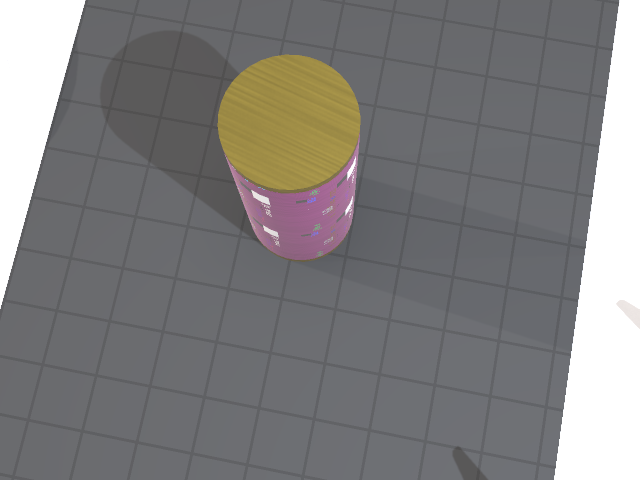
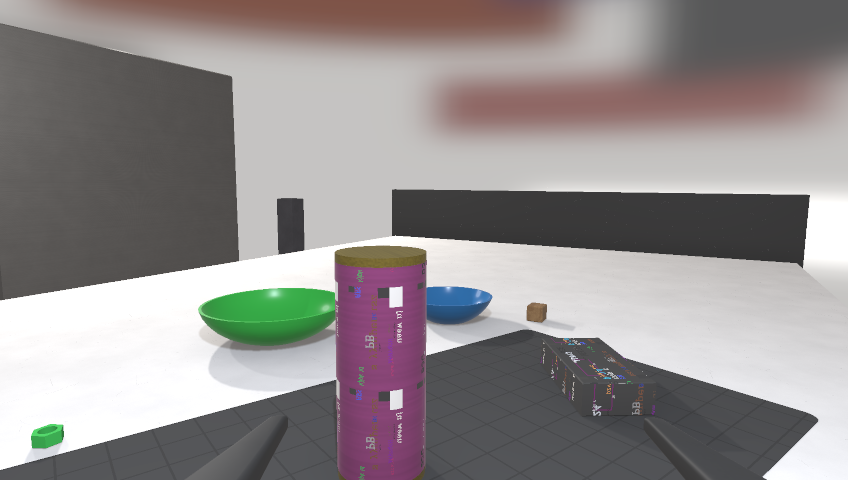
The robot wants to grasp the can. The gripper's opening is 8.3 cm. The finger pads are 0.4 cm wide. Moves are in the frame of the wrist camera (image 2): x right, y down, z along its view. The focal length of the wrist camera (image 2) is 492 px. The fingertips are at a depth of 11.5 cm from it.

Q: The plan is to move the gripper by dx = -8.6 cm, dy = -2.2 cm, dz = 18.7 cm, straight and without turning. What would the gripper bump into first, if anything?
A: The can

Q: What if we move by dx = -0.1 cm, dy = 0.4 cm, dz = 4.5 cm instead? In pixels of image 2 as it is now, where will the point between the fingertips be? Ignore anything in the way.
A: (451, 384)

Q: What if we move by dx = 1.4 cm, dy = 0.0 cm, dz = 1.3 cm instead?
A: (515, 405)
